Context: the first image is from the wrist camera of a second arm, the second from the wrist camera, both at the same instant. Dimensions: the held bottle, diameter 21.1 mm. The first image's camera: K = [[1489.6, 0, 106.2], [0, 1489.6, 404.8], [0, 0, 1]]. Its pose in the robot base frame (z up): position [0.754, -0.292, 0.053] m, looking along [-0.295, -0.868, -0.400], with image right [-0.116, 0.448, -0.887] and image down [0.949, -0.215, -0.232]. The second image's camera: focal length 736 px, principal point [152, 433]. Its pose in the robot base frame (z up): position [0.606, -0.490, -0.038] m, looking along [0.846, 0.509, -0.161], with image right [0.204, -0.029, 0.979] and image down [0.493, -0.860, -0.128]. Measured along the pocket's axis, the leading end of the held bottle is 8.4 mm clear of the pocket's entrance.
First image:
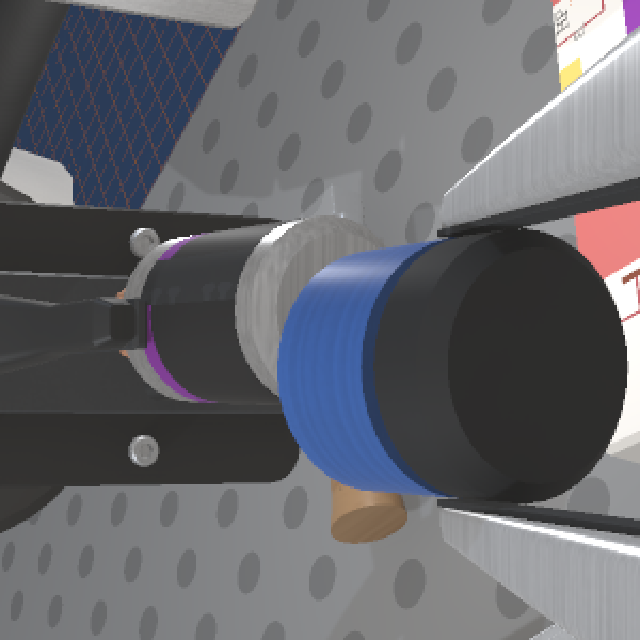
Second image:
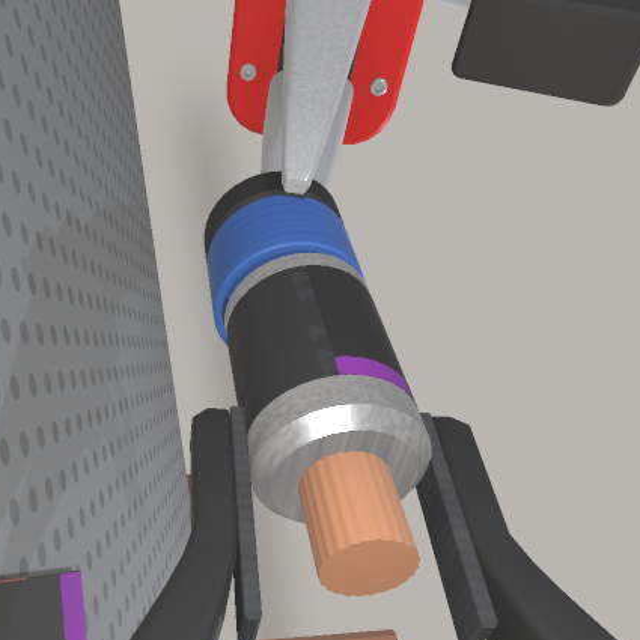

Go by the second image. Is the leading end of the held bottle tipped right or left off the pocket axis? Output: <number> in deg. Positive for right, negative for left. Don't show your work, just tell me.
-1
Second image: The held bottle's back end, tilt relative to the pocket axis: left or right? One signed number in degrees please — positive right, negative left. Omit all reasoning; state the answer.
1
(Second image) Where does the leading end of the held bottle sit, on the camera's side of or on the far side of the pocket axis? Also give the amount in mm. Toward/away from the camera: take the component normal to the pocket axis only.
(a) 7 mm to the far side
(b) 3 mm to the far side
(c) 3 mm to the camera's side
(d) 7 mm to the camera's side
d
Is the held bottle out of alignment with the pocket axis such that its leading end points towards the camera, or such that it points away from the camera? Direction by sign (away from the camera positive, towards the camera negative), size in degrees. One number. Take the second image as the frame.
1
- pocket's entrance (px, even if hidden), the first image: [376, 371]
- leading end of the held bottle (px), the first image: [341, 310]
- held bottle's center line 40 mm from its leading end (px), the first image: [161, 321]
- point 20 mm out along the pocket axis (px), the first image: [270, 374]
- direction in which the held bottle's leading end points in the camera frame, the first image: [0.46, 0.02, -0.89]
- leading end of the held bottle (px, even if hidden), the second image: [294, 307]
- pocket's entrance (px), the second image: [289, 309]
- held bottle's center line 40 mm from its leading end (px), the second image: [355, 524]
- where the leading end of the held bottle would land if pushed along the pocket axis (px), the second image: [285, 274]
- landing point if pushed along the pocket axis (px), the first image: [390, 306]
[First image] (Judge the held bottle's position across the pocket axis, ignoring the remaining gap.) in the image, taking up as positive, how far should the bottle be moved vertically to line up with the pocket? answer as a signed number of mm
-7 mm
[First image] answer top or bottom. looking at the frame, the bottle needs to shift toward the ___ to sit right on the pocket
bottom
